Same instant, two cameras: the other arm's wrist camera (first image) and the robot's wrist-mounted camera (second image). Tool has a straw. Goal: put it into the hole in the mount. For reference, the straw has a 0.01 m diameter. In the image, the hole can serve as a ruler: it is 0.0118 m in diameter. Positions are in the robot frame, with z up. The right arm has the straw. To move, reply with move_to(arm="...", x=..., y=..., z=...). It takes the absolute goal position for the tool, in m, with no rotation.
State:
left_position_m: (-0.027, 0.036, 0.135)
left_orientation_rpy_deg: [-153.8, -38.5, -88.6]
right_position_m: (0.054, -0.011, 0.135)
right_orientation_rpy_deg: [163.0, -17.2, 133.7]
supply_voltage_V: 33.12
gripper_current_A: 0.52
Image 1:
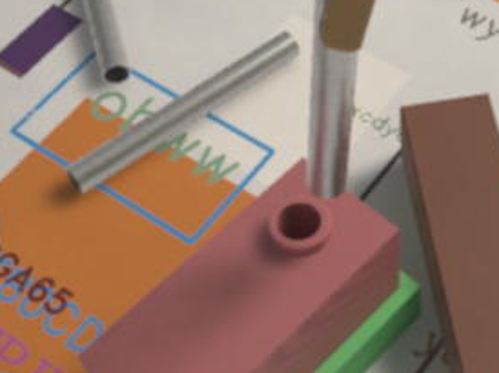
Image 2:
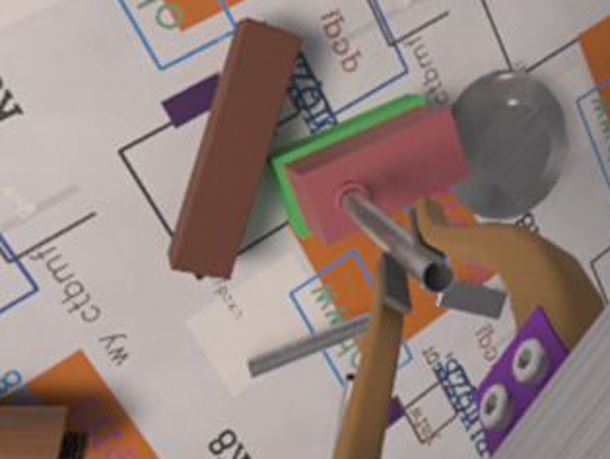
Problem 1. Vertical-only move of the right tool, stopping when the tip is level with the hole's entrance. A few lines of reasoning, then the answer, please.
Now at (0.054, -0.011, 0.135)
Move by (0.000, 0.000, -0.018)
x: 0.054 + 0.000 = 0.054
y: -0.011 + 0.000 = -0.011
z: 0.135 - 0.018 = 0.117
Answer: move_to(arm="right", x=0.054, y=-0.011, z=0.117)
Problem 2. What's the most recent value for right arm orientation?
[163.0, -17.2, 133.7]
